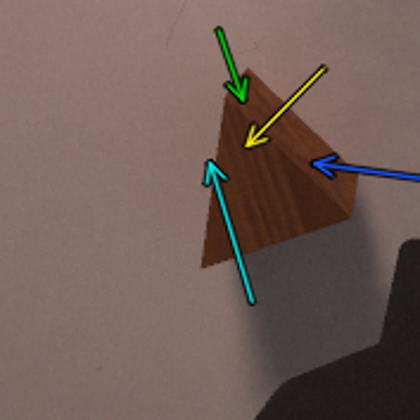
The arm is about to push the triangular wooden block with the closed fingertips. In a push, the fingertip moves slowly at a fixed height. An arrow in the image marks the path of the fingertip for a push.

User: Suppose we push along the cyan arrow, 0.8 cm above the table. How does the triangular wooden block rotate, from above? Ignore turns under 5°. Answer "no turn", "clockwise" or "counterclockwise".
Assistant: clockwise
